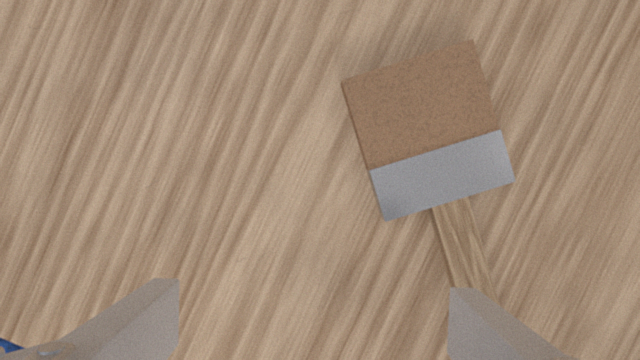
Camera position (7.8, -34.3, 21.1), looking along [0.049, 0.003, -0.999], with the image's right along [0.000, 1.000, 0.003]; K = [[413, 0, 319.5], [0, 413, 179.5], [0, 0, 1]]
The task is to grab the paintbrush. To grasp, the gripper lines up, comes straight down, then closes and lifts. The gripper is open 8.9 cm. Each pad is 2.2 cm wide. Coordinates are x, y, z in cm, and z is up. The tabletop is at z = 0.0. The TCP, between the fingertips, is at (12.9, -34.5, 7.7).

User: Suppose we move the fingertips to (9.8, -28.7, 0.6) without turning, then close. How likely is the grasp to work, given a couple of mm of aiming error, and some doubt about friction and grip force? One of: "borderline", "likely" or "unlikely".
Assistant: likely
